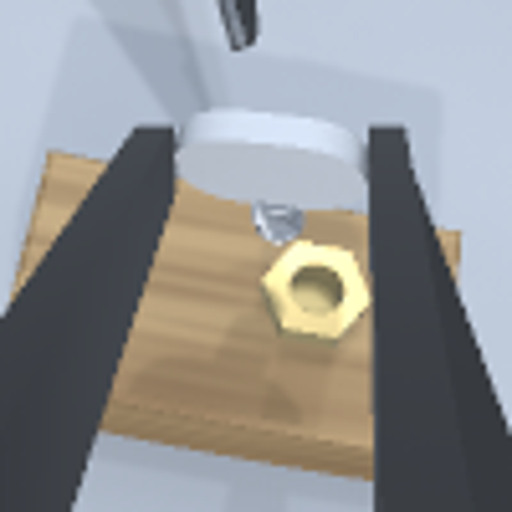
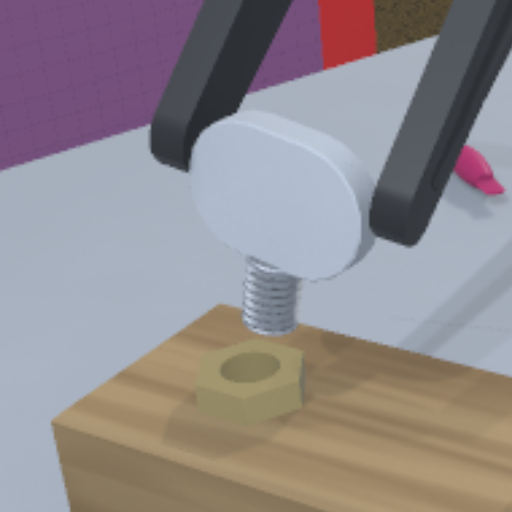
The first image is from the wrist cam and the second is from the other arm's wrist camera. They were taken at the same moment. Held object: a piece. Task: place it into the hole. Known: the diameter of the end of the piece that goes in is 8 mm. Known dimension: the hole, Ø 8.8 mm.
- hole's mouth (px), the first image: (317, 289)
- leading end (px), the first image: (279, 220)
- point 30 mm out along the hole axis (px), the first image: (353, 205)
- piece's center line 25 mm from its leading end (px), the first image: (269, 140)
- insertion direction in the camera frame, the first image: [-0.19, 0.54, 0.82]
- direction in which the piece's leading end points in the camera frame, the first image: [0.00, 0.54, 0.84]
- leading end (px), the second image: (270, 321)
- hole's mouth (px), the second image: (250, 367)
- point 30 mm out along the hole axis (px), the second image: (226, 175)
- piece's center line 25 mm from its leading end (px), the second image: (286, 153)
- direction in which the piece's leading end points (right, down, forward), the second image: [-0.15, 0.83, 0.54]
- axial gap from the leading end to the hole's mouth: 11.9 mm
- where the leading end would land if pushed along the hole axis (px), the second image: (278, 395)
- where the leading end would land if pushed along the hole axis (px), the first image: (269, 252)
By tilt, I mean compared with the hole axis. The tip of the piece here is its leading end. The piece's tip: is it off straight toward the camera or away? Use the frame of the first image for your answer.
Away, by 4°.
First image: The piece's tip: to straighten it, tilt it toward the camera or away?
Toward, by 4°.
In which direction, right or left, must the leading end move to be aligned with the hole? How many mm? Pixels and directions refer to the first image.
right, 9.1 mm
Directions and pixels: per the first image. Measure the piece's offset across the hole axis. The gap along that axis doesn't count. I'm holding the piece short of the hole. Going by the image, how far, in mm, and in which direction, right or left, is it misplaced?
9.1 mm, left
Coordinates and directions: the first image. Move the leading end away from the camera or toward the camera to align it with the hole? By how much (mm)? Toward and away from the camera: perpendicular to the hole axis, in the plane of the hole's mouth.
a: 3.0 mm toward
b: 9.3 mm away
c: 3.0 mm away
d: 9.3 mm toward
a
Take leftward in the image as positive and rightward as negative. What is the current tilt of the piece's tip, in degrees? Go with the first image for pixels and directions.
-10°
